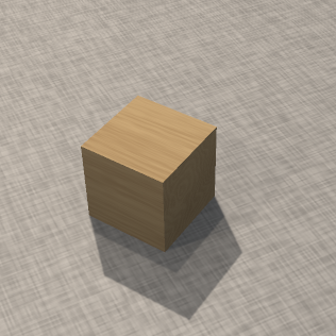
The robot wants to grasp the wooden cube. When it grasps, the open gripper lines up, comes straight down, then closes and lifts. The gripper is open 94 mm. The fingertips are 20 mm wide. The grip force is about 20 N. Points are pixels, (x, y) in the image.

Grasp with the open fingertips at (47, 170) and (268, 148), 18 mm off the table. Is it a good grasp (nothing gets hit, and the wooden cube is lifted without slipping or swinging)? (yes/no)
yes
